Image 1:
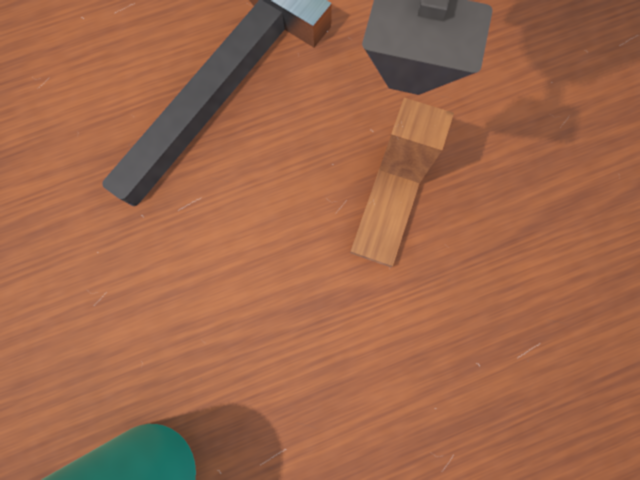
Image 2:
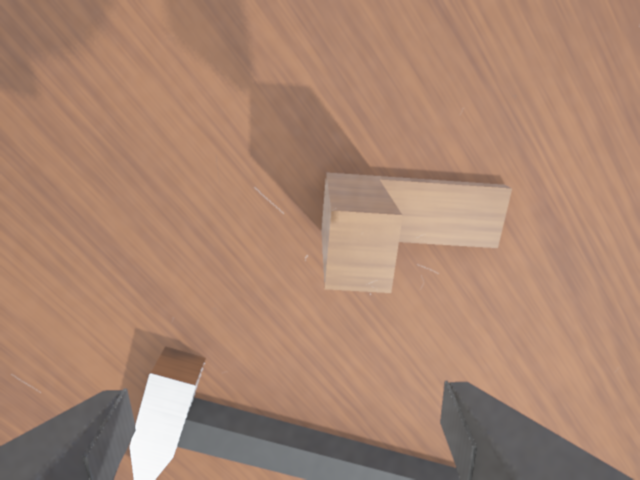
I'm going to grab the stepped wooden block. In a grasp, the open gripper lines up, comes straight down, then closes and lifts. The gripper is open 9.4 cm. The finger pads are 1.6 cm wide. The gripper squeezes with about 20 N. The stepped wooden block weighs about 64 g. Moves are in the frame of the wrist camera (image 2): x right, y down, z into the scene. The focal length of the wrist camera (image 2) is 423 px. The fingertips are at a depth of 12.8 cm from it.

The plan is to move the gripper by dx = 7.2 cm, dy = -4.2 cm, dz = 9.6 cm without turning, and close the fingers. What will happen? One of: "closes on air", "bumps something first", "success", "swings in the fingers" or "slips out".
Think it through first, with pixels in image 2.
Open fingertips: (347, 258) and (524, 254)
Their height above the table: 3.7 cm
Way in: a finger hits the stepped wooden block at (353, 290).
Answer: bumps something first
